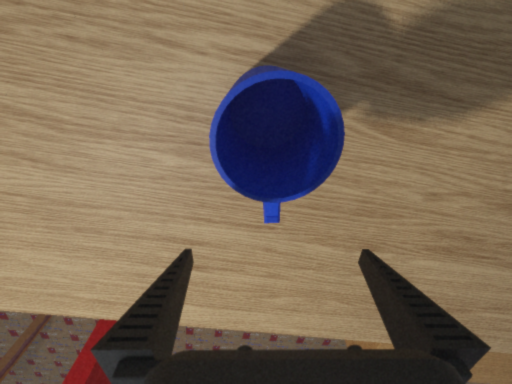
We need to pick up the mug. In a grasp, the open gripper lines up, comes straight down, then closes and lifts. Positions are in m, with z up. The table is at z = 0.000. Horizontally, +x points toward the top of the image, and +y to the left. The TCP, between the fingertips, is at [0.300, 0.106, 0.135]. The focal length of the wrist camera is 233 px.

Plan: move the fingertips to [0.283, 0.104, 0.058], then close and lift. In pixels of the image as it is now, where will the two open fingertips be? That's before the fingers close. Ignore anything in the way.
[215, 207] and [324, 207]

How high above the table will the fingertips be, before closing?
0.058 m

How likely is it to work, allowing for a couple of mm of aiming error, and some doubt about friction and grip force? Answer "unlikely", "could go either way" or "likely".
likely

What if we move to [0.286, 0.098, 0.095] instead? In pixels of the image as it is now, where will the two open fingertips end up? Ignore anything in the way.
[216, 230] and [344, 231]

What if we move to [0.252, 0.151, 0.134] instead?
[135, 306] and [279, 306]

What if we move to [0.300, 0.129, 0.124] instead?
[159, 243] and [316, 243]

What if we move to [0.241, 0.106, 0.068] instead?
[216, 249] and [318, 249]

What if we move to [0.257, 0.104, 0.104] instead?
[210, 266] and [334, 266]

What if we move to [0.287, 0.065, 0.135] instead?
[261, 269] and [420, 270]

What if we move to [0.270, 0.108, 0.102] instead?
[204, 252] and [332, 253]
